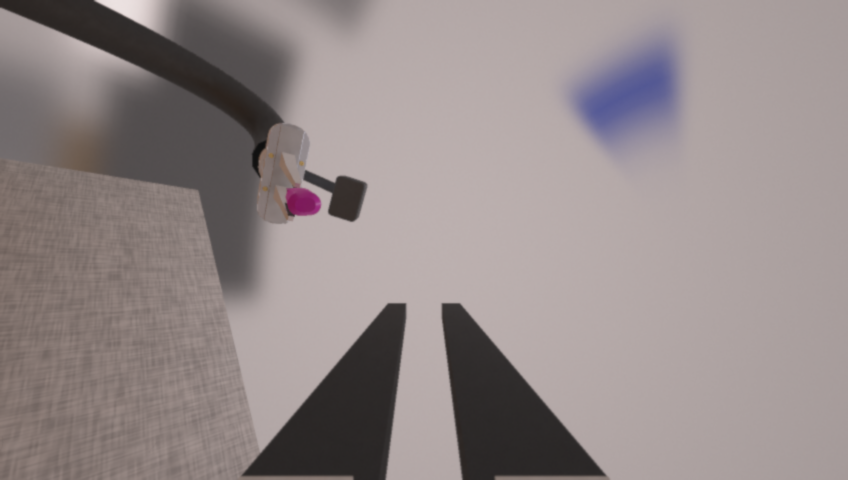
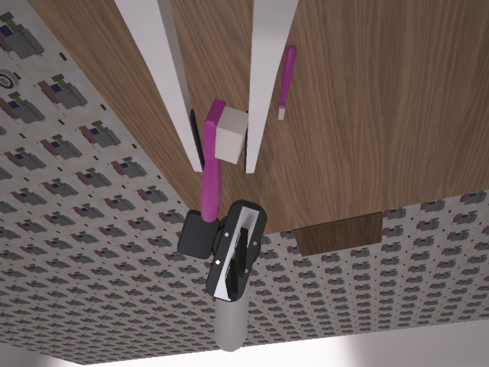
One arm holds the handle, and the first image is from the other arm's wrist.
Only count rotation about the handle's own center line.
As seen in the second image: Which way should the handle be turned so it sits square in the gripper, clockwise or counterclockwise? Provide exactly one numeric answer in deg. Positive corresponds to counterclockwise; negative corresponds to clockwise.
15
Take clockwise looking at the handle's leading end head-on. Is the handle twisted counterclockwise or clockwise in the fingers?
counterclockwise
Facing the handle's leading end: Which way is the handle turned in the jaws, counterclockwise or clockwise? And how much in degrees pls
15° counterclockwise
